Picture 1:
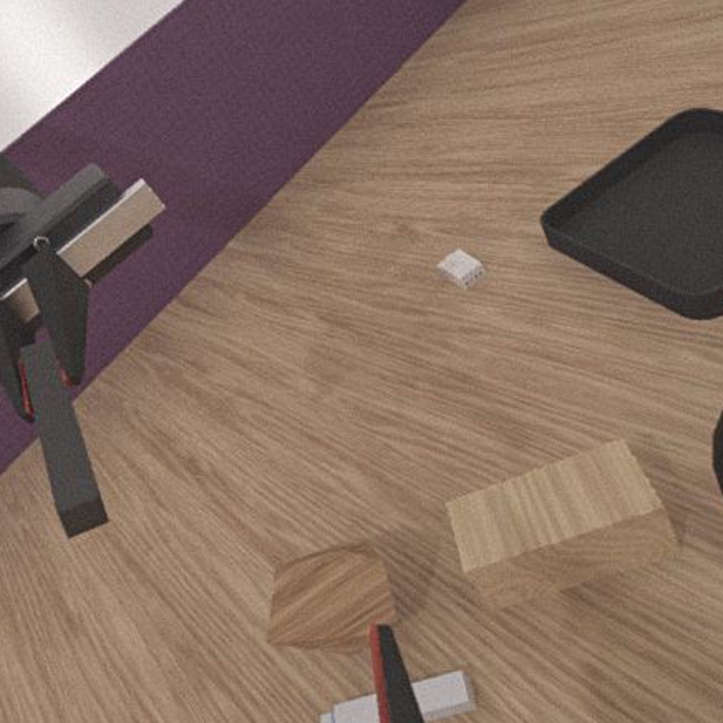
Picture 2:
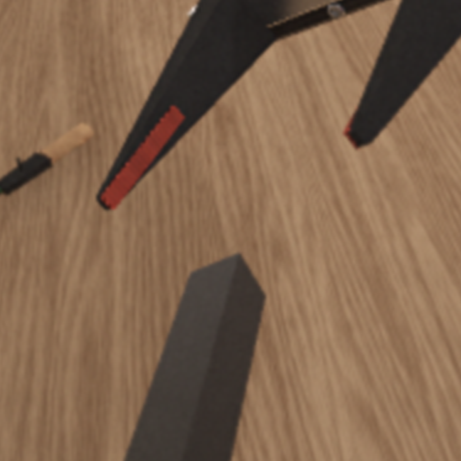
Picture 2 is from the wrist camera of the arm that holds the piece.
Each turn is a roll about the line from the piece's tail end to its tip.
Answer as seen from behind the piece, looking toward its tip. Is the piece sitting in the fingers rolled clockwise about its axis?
no

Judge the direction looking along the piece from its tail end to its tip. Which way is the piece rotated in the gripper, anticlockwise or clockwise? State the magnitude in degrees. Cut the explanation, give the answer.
anticlockwise, 26 degrees

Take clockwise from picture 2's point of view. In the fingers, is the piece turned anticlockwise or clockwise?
anticlockwise

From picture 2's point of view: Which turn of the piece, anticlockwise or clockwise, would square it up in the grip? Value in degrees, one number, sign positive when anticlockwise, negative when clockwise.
-26
